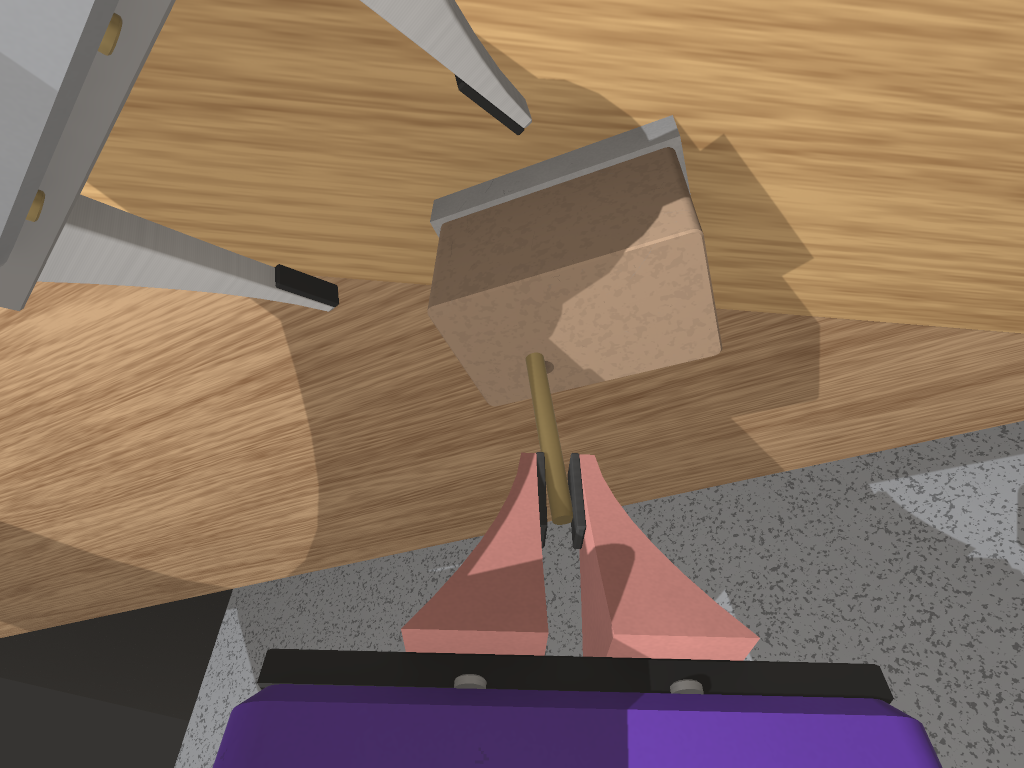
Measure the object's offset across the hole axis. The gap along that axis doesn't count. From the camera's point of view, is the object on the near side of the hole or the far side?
The near side.

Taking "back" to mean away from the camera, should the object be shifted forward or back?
back

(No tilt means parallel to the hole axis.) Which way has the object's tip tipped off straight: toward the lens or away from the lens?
Toward the lens, by 4°.

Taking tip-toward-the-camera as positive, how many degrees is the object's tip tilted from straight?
4 degrees

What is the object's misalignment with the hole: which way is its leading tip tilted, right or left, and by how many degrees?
Left, 7 degrees

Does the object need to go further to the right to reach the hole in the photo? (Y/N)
Y

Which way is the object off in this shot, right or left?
It's off to the left.
